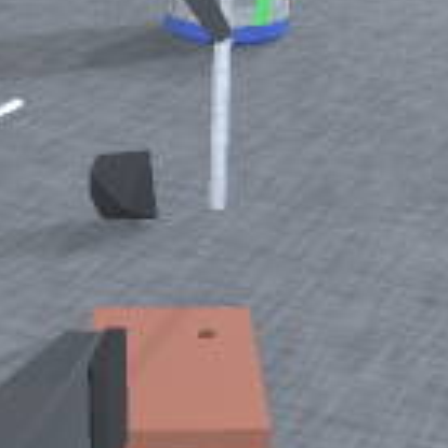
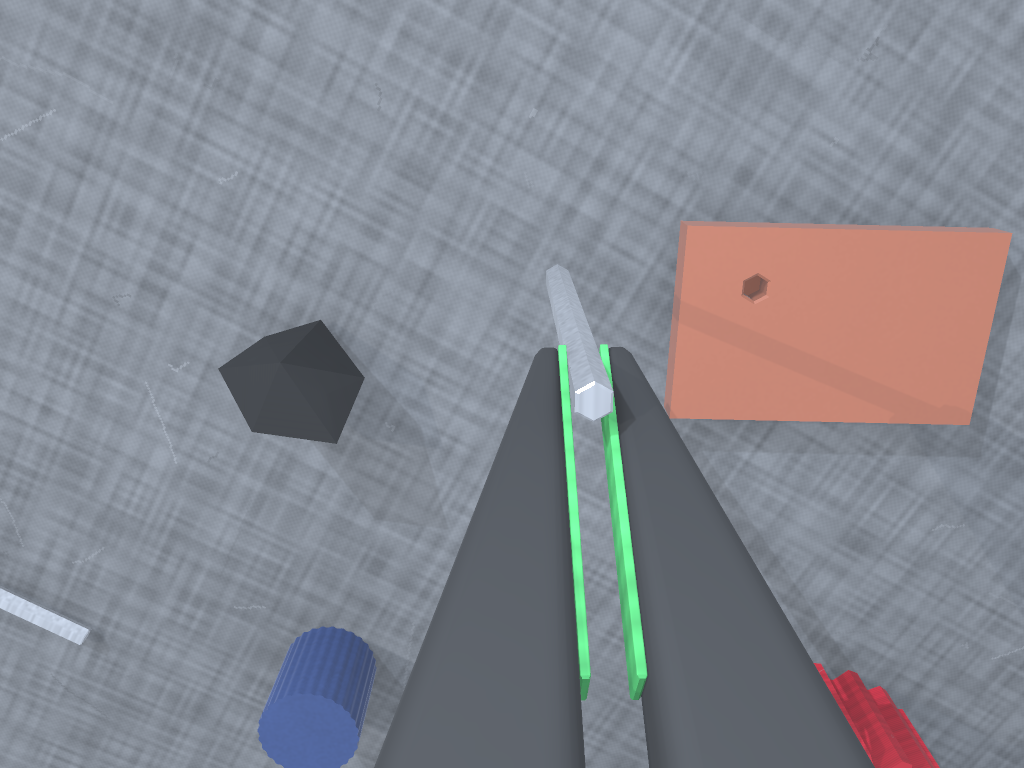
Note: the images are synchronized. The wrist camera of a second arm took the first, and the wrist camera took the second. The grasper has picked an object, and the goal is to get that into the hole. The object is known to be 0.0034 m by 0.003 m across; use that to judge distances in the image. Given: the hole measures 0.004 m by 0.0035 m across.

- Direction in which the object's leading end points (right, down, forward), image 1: [-0.05, 0.93, 0.37]
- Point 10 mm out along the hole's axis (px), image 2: (776, 304)
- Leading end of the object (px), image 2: (557, 276)
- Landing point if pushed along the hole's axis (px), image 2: (552, 258)

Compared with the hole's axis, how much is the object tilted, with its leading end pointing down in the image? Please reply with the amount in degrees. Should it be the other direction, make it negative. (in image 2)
0
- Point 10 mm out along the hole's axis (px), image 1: (206, 285)
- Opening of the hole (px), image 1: (205, 333)
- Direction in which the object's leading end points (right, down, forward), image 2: [0.00, -0.33, 0.95]
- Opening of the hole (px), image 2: (756, 288)
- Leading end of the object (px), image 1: (217, 208)
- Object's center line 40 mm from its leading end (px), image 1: (223, 20)
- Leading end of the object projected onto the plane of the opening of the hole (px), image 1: (216, 267)

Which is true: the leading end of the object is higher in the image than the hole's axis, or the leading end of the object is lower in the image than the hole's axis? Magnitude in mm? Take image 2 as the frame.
Higher, 4.6 mm

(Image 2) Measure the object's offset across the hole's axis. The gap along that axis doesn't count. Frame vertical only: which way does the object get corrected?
Toward the bottom
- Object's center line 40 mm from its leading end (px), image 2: (584, 370)

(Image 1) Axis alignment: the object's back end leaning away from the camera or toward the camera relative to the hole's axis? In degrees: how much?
Toward, 1°

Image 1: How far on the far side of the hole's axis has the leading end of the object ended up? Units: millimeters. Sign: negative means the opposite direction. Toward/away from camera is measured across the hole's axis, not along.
31.2

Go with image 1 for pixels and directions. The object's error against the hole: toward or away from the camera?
Away
